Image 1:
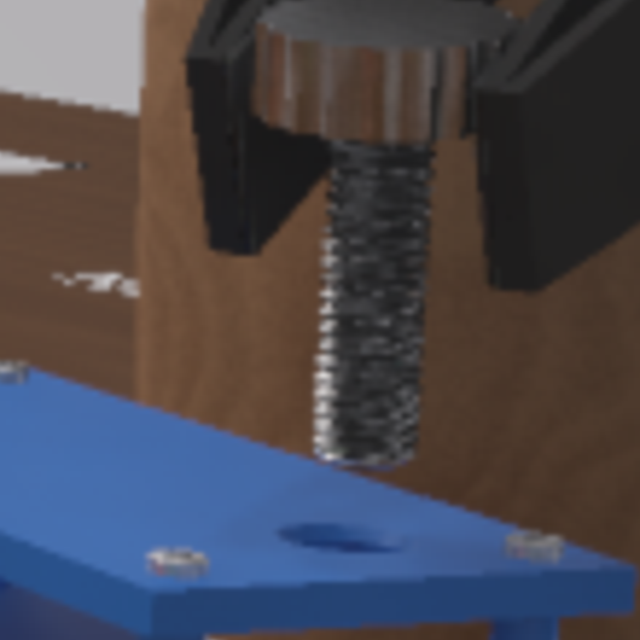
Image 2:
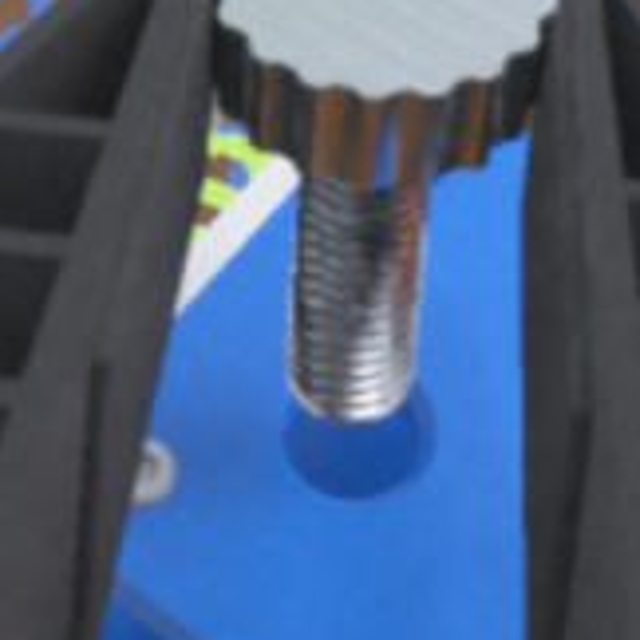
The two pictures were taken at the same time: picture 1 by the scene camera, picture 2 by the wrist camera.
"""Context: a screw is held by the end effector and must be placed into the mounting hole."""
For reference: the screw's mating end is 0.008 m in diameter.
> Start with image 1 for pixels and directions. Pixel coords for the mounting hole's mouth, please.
(347, 538)
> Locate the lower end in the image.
(365, 454)
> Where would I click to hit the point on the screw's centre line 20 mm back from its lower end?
(379, 197)
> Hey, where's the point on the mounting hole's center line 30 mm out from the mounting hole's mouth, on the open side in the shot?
(385, 145)
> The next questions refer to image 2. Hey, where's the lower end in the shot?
(348, 374)
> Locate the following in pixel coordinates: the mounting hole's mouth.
(352, 426)
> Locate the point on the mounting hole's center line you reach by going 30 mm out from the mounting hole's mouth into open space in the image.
(385, 143)
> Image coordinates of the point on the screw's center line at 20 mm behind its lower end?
(368, 144)
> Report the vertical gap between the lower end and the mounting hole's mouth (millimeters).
6.6 mm
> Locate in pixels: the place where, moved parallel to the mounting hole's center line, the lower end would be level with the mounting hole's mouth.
(342, 430)
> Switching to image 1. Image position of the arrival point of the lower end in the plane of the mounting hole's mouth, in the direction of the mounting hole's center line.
(357, 539)
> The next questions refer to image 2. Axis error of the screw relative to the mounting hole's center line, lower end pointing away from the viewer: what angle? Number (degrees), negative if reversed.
-8
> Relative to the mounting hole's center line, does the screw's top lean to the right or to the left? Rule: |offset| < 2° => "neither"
neither
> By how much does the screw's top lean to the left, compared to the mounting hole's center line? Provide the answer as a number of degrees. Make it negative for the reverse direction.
1
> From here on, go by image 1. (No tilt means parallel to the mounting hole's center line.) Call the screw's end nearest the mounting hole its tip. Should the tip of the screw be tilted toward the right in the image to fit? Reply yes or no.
no
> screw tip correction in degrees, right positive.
-2
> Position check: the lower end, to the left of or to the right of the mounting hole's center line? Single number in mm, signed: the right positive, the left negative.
0.7
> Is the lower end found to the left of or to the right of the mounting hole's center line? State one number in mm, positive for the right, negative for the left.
0.7
